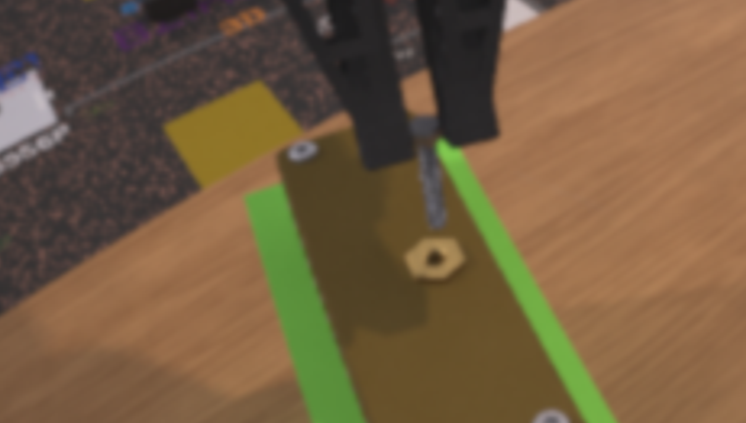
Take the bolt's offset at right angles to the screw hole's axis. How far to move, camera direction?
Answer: 2.7 mm away from the camera.
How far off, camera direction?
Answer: 2.7 mm too close to the camera.
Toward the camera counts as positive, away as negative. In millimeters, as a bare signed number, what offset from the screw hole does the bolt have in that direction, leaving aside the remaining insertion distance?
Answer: 2.7
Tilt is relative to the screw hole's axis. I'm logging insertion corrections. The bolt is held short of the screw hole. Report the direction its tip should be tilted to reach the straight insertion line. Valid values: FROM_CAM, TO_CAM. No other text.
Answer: TO_CAM
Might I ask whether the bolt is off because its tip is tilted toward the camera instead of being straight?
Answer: No
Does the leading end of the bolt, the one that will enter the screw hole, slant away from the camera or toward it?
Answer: away
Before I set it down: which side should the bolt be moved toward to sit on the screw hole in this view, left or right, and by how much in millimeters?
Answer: Left, 1.5 millimeters
